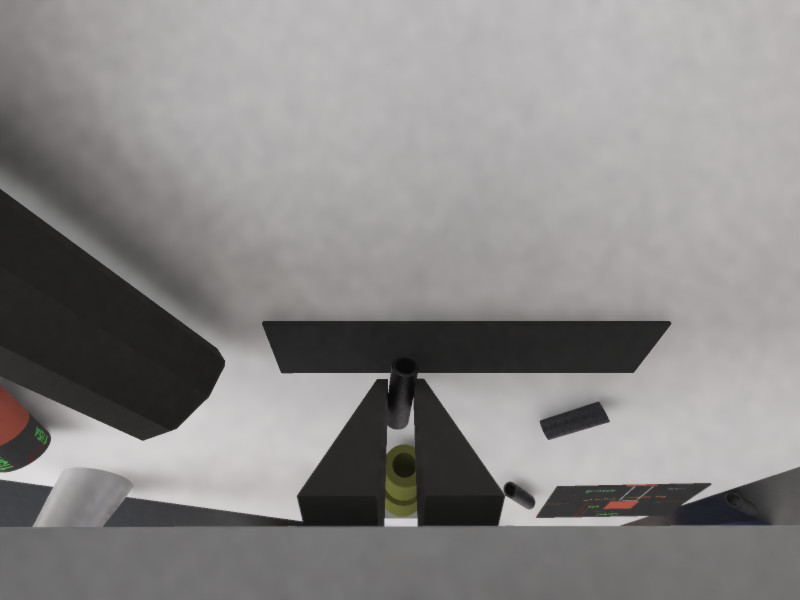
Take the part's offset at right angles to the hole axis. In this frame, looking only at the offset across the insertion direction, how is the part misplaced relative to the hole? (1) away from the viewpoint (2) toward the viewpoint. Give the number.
2

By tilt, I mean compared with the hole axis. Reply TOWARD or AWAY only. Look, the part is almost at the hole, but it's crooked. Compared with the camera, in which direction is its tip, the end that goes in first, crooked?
TOWARD

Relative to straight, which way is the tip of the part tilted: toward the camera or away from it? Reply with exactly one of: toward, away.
toward

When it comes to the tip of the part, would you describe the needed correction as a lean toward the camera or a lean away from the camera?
Away

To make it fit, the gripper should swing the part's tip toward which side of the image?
Right

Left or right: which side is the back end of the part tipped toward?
Right

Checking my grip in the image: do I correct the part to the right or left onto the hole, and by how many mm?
Right, 4.0 mm

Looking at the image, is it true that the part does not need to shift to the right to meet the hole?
No
